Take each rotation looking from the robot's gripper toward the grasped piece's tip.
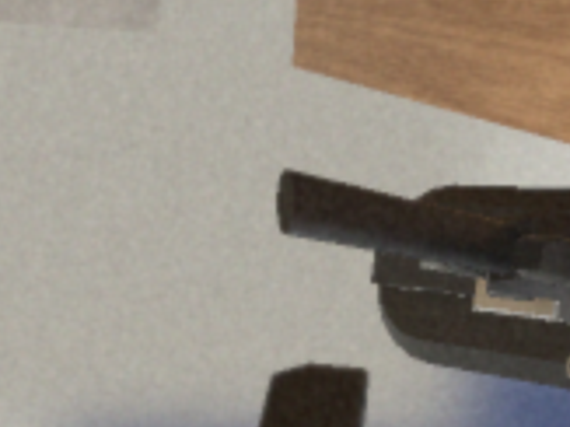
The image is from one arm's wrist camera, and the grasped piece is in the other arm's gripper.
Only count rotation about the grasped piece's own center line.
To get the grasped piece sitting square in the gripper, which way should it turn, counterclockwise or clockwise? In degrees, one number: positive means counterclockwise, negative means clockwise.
10
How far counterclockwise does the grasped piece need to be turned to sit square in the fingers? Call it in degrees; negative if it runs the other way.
10
